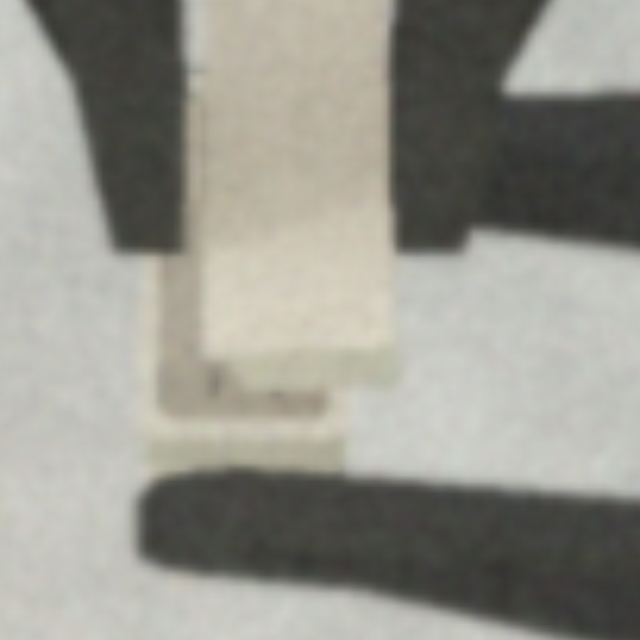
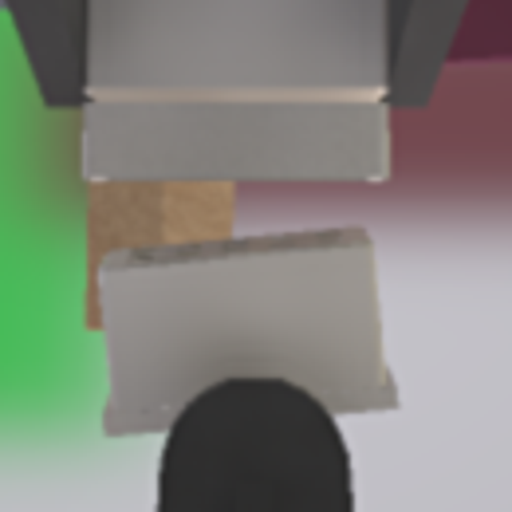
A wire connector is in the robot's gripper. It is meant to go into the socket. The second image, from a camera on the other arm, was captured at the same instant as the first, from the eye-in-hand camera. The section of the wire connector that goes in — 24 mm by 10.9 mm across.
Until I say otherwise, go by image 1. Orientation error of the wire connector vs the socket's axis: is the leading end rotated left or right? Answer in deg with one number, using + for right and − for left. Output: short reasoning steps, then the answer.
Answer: Leading end at (319, 216)
10 mm back along its center line: (303, 170)
If it were straight, that would be at (321, 155)
The difference has a component of 18.1 px left
At about 15.94 px/mm, that's 18.1 / 15.94 = 1.1 mm
Its tail end leans asin(1.1 / 10) = 6° that way, so its leading end points right
Answer: 6
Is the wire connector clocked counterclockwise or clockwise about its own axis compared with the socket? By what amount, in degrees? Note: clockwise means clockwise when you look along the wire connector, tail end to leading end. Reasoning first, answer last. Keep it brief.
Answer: Across its leading end, its midline runs from (238, 219) to (401, 212)
Matched to the socket, that would run from (238, 219) to (401, 212)
So it's rolled about 0°
Answer: 0°
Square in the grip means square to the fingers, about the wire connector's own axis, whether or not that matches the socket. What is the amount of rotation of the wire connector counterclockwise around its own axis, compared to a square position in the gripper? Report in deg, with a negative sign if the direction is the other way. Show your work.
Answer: Across its leading end, its midline runs from (238, 219) to (401, 212)
Square in the fingers, that would run from (238, 219) to (401, 213)
So it's rolled about 0°
Answer: 0
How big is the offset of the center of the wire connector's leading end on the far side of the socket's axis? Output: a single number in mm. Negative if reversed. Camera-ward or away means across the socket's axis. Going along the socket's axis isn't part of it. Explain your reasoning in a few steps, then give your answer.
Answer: Image 1: leading end at (319, 216), socket at (244, 250)
Image 2: leading end at (235, 245), socket at (236, 180)
Let g be the gap along the axis, d the offset away from image 1's camera, and s the offset to the right in image 1
s ≈ 5.1 mm
In image 1 it looks 2.1 mm out along the axis: 0.37 g + 0.93 d - 0.04 s = 2.1
In image 2 it looks 5.9 mm out along the axis: 1.0 g - 0.02 s = 5.9
Solving: g = 6.0 mm, d = 0.1 mm
Answer: 0.1
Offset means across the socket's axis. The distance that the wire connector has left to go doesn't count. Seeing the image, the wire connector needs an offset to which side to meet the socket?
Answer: The left
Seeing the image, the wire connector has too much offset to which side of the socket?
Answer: The right
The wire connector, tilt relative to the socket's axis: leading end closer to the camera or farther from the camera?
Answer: farther
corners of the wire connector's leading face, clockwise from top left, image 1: (238, 53), (397, 45), (406, 387), (239, 393)
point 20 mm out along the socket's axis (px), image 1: (238, 131)
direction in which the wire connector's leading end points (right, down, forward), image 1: [0.14, 0.30, 0.94]
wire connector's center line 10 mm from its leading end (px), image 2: (245, 356)
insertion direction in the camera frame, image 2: [0.00, -1.00, 0.08]
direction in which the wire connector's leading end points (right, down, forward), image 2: [-0.10, -0.99, -0.03]
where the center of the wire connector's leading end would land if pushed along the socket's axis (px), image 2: (235, 179)
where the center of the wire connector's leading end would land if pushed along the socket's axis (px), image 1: (318, 249)
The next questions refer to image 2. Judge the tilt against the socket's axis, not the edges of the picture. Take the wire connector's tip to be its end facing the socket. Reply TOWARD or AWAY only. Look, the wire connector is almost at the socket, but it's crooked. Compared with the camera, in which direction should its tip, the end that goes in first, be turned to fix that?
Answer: AWAY
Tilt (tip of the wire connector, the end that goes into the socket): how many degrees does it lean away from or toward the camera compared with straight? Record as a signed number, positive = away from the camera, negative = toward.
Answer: -6°
